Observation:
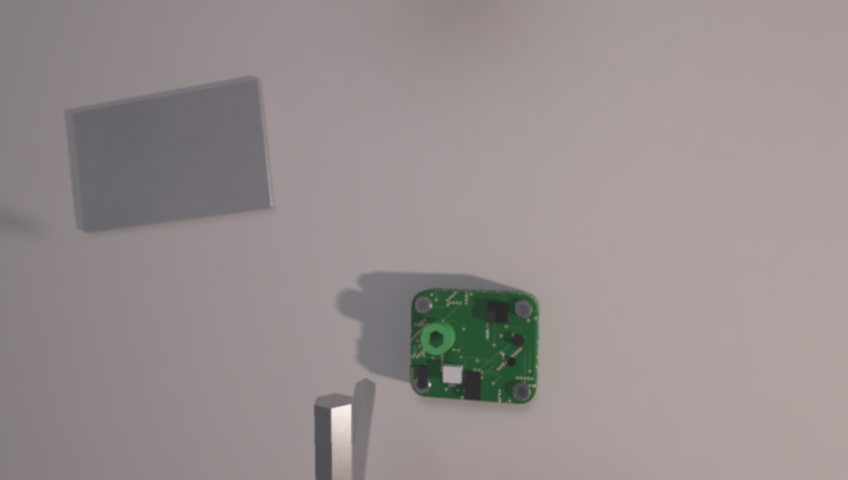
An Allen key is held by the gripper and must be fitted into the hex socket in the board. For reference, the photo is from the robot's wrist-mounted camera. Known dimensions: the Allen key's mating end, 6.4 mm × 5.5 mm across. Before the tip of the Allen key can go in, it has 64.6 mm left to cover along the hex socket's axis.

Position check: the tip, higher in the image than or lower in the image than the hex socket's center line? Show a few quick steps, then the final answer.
Tip at [365, 388], hex socket at [435, 339]
Gap along the axis ≈ 64.6 mm
Pushed straight in, it lands at [418, 348]
Its miss has a component of 9.7 px down in the image
Scale that way ≈ 2.6 px/mm
Offset = 9.7 / 2.6 = 3.7 mm
Answer: lower
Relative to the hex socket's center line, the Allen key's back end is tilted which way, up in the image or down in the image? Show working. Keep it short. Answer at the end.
Tip at [365, 388]
30 mm back along its center line: [358, 433]
If it were straight, that would be at [326, 417]
The difference has a component of 15.0 px down in the image
At about 4.17 px/mm, that's 15.0 / 4.17 = 3.6 mm
Its back end leans asin(3.6 / 30) = 7° that way, so its tip points up in the image
Answer: down
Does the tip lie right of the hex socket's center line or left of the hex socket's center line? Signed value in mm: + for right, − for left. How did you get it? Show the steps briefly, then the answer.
Tip at [365, 388], hex socket at [435, 339]
Gap along the axis ≈ 64.6 mm
Pushed straight in, it lands at [418, 348]
Its miss has a component of 17.4 px left
Scale that way ≈ 2.55 px/mm
Offset = 17.4 / 2.55 = 6.8 mm
Answer: -6.8
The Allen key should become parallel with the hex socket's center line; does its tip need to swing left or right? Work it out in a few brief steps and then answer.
Tip at [365, 388]
30 mm back along its center line: [358, 433]
If it were straight, that would be at [326, 417]
The difference has a component of 30.1 px right
At about 3.96 px/mm, that's 30.1 / 3.96 = 7.6 mm
Its back end leans asin(7.6 / 30) = 15° that way, so its tip points left
Answer: right
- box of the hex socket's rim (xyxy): [427, 330, 443, 348]
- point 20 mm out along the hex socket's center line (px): [423, 348]
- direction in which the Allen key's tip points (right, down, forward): [-0.03, -0.13, 0.99]
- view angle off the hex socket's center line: 15 deg
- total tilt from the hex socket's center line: 16 deg
